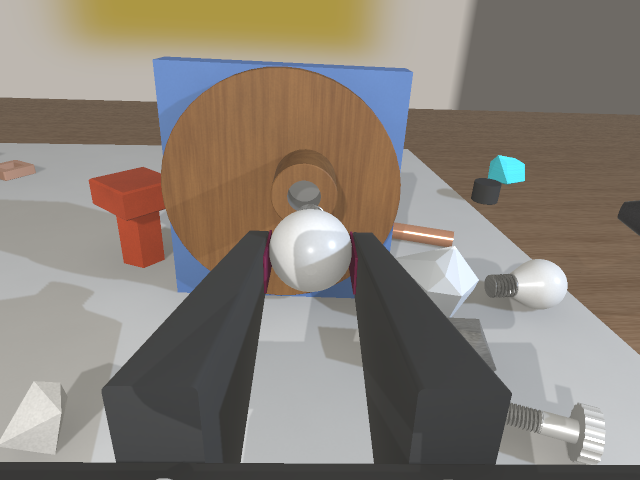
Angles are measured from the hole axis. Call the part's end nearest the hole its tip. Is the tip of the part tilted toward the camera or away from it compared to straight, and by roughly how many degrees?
Away from the camera, 2°

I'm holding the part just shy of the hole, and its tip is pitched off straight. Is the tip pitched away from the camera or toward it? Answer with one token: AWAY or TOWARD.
AWAY

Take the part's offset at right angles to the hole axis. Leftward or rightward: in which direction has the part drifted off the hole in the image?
Rightward

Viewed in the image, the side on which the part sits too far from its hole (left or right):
Right

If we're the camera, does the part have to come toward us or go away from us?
toward us

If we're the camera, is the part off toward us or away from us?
away from us

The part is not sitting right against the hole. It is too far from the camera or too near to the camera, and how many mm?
Too far from the camera, by 2 mm.
